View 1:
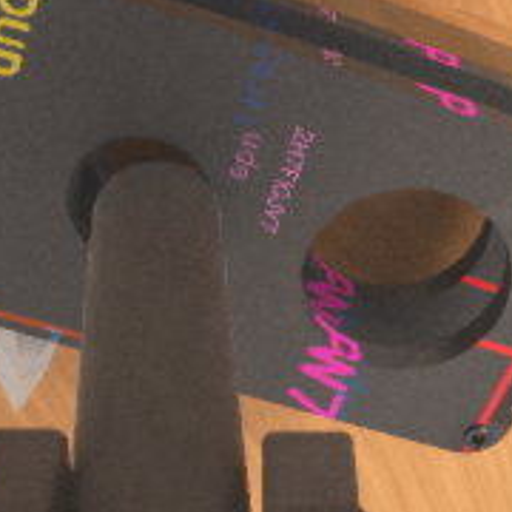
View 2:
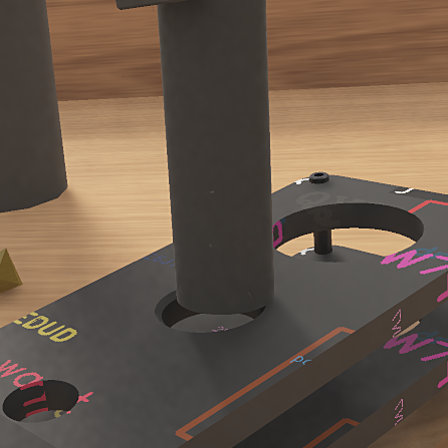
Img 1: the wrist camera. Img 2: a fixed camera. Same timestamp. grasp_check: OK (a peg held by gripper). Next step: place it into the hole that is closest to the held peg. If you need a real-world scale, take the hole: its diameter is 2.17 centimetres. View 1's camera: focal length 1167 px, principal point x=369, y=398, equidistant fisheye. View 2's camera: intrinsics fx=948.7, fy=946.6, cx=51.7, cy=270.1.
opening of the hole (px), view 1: x=139, y=202
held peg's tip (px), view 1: x=157, y=219
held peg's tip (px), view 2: x=225, y=295
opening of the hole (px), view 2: x=209, y=305
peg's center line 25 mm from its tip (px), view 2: x=219, y=186
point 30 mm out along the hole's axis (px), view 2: x=195, y=178
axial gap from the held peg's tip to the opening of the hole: 1.3 mm
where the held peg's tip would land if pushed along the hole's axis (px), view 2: x=225, y=301
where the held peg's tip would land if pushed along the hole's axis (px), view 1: x=157, y=215
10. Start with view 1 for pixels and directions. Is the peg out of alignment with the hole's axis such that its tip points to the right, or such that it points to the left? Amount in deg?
5° left
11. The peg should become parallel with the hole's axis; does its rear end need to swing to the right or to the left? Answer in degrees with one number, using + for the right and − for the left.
-5
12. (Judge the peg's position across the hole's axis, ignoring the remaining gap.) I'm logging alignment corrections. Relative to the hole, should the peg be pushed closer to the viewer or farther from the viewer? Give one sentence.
It should be pushed closer to the viewer.
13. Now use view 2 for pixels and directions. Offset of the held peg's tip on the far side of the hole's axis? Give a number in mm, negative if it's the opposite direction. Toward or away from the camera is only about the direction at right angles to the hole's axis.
1.5
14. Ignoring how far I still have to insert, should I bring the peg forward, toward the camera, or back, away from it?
I should bring it forward.
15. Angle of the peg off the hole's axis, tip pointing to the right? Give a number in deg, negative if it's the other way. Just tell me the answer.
-3
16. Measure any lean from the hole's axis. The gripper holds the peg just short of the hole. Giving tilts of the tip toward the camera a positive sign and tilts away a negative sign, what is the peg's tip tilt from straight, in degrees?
+4°
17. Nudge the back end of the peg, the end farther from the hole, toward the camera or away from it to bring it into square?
Toward the camera
